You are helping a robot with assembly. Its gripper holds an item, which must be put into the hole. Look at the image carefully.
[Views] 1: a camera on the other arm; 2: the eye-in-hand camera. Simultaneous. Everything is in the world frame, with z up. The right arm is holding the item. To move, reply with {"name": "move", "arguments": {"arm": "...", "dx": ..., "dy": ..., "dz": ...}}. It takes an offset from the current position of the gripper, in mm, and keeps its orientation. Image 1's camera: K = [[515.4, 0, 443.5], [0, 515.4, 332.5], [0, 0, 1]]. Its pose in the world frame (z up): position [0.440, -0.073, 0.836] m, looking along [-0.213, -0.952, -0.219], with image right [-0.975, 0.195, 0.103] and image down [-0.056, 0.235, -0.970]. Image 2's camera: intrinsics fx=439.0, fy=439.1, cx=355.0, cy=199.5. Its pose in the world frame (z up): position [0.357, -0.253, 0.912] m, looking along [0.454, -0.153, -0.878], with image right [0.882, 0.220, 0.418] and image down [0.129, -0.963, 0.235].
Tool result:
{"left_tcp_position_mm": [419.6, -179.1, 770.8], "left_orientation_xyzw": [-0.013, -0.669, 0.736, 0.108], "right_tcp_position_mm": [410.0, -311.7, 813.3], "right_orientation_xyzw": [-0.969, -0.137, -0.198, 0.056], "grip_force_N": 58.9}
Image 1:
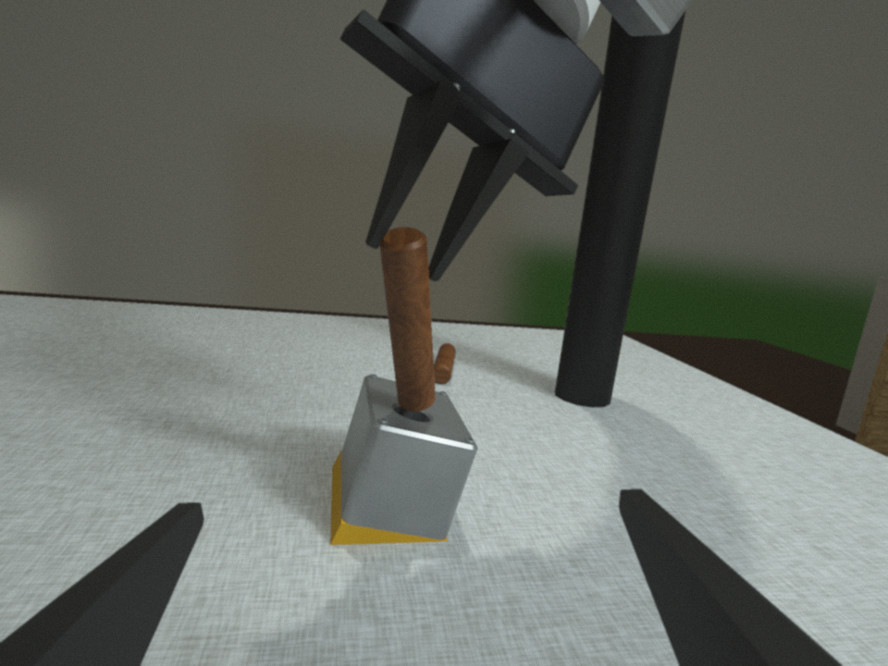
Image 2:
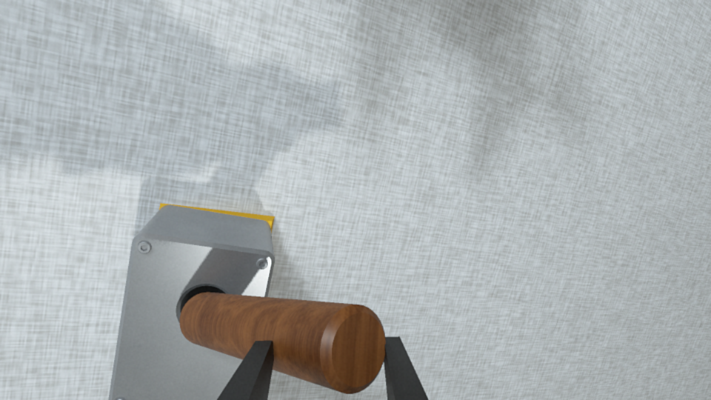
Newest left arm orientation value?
[-0.013, -0.669, 0.736, 0.108]
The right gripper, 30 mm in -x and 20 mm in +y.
{"name": "move", "arguments": {"arm": "right", "dx": -30.0, "dy": 20.0, "dz": 0.0}}
